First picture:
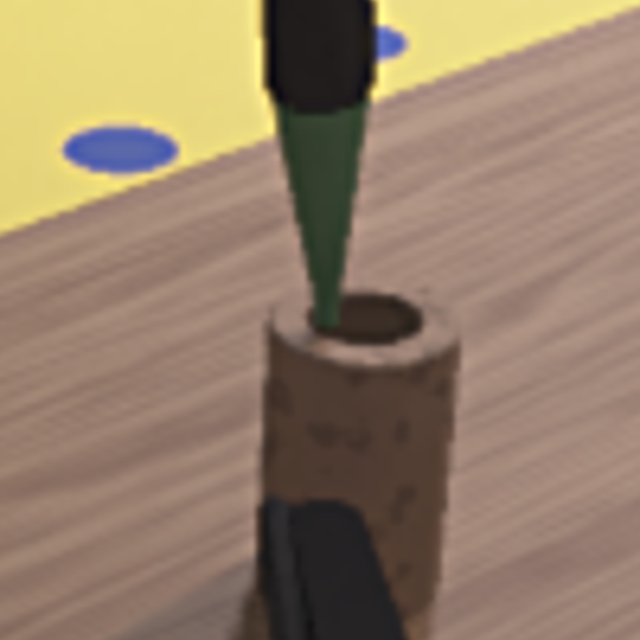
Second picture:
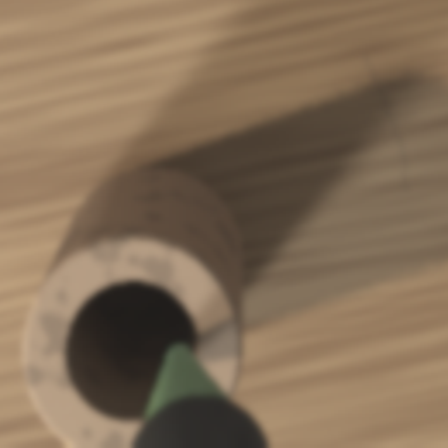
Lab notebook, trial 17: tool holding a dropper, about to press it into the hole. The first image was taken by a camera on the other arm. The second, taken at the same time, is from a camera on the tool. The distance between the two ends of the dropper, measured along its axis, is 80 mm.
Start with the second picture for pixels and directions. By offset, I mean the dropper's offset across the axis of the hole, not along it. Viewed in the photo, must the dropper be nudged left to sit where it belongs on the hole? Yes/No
Yes

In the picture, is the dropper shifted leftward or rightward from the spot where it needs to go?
It's shifted rightward.

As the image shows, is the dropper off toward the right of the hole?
Yes

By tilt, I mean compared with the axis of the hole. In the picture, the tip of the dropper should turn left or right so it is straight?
right

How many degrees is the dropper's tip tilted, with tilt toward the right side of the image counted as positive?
-5°
